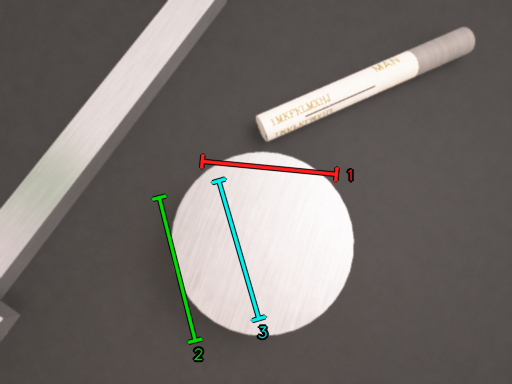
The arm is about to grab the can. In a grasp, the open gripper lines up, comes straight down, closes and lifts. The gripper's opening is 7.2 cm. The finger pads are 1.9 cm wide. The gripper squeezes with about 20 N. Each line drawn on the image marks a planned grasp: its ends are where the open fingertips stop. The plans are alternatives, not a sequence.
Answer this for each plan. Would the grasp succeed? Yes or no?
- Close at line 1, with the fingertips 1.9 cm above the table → No
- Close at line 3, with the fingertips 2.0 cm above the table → No
